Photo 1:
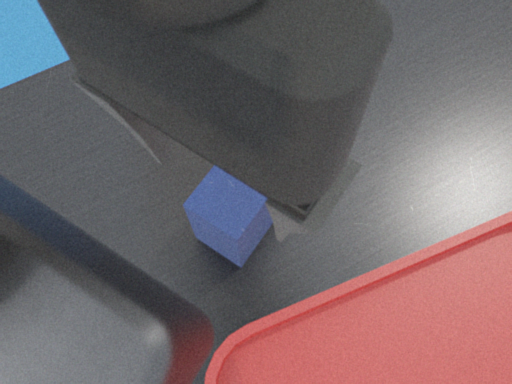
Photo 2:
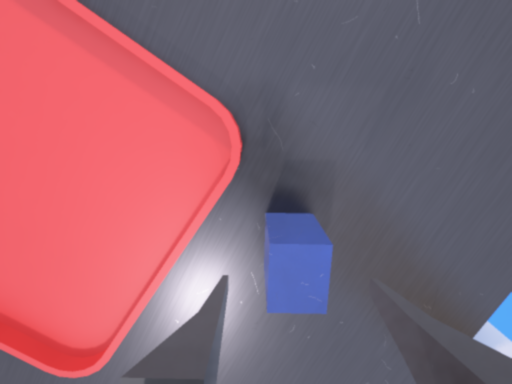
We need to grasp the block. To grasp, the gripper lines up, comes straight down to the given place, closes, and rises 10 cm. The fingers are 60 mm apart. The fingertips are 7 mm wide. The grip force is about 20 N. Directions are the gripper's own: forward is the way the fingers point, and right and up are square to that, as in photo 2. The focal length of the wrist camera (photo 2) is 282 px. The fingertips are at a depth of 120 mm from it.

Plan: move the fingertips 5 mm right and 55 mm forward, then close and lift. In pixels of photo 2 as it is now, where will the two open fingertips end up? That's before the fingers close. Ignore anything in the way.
(244, 232) and (342, 235)

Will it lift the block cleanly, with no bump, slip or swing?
Yes.
